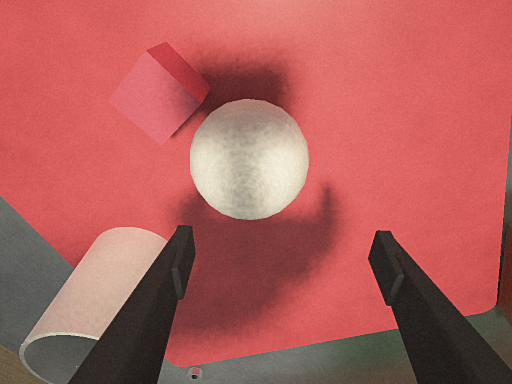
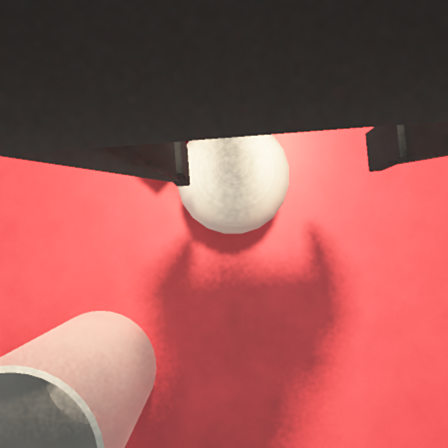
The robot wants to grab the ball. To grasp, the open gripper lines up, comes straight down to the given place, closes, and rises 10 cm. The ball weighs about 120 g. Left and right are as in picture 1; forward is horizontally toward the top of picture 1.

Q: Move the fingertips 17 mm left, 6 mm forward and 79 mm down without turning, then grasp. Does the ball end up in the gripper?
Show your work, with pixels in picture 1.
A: Open fingertips: (191, 150) and (310, 152)
Their height above the table: 22 mm
Way in: clear.
The fingers overlap it by 49 mm from their tips.
Width at the pads: 71 mm
Once gripped, the pads press on it head-on.
Weight: about 120 g
Center of mass: (249, 160), 0 mm horizontally from the middle of where it's gripped
The pads can hold that.
Answer: Yes
